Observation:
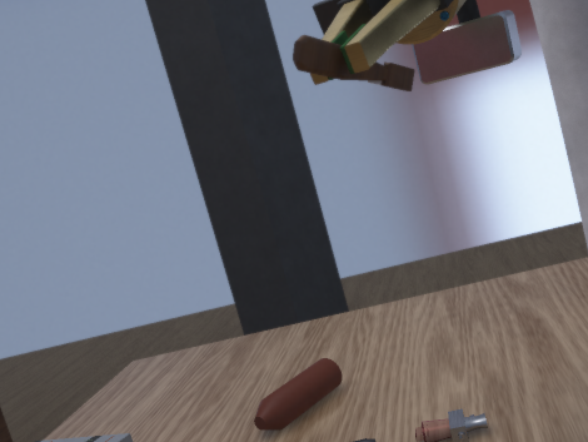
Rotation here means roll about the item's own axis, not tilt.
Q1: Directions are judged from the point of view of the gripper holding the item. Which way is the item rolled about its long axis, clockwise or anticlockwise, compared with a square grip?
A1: anticlockwise
